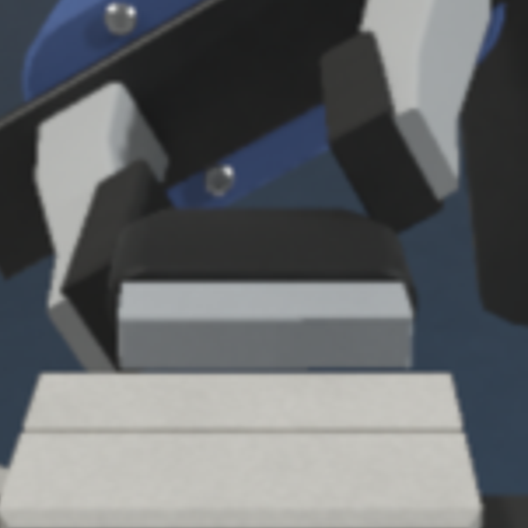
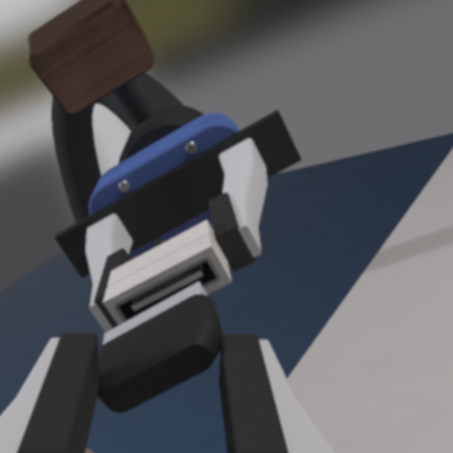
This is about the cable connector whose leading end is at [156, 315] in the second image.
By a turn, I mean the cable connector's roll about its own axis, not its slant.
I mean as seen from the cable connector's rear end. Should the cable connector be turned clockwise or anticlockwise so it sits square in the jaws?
Clockwise
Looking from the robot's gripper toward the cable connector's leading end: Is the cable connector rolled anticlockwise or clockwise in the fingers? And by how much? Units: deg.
Anticlockwise, 31 degrees
